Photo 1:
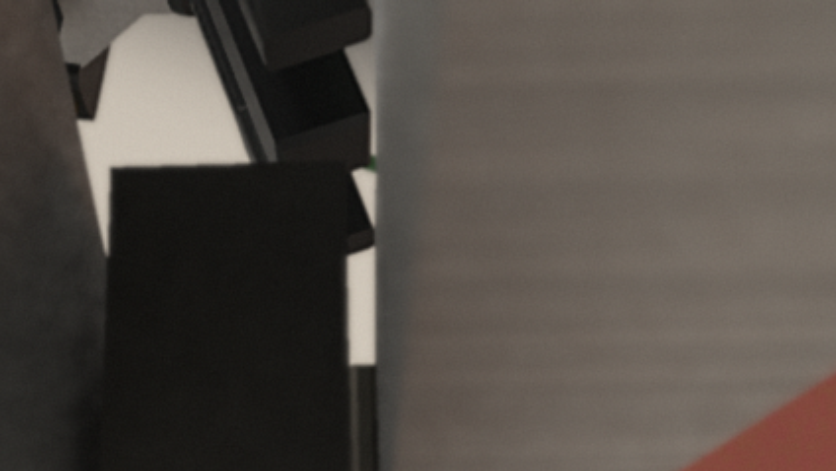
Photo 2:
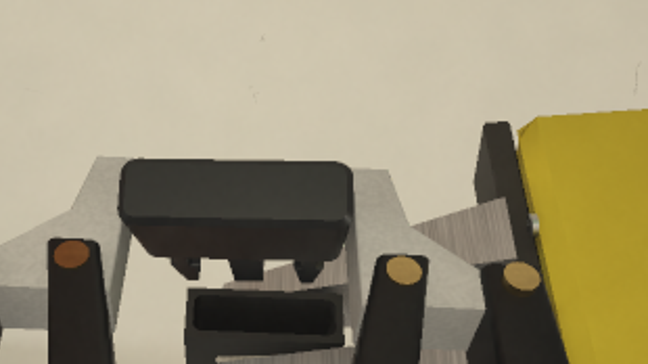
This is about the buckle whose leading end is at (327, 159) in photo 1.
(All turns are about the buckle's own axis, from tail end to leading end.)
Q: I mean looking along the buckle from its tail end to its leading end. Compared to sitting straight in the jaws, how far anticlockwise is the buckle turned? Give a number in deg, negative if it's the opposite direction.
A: 0.6
